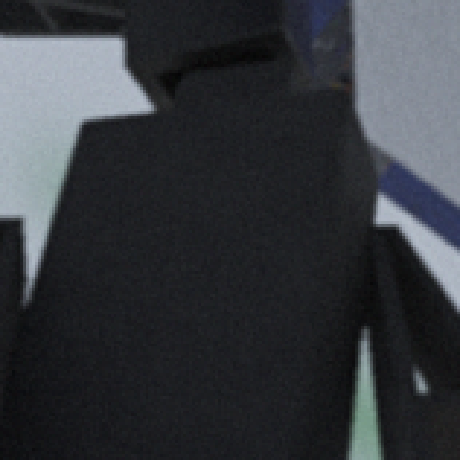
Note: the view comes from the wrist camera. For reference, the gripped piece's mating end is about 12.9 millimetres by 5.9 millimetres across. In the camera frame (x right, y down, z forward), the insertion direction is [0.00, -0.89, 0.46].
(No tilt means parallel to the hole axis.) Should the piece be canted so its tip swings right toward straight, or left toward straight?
Left
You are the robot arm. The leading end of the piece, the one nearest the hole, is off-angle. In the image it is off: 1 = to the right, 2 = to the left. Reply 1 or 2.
1
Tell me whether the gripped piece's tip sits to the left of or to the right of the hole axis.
right
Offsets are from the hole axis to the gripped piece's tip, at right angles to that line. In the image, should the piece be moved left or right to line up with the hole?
Left
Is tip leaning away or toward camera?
away
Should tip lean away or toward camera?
toward
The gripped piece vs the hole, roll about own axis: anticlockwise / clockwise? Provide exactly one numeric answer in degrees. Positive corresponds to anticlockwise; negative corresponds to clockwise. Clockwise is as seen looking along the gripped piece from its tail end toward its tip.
-1
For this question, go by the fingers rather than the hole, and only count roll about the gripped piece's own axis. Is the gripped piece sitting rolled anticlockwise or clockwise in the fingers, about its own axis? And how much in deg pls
anticlockwise, 19°
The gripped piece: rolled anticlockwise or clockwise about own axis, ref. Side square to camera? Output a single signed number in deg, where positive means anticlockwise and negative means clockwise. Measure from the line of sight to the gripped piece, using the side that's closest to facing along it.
25
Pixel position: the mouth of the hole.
[220, 76]
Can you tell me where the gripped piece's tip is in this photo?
[243, 83]
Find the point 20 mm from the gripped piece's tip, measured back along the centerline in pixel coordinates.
[215, 222]
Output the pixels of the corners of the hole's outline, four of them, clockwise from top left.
[153, 74], [268, 46], [286, 79], [174, 104]
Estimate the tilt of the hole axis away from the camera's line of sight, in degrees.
54°
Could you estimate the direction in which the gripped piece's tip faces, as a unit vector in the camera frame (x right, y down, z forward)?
[0.17, -0.78, 0.60]
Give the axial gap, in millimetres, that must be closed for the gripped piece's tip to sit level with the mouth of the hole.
1.3 mm
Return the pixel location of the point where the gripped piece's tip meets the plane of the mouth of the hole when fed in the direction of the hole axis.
[242, 73]
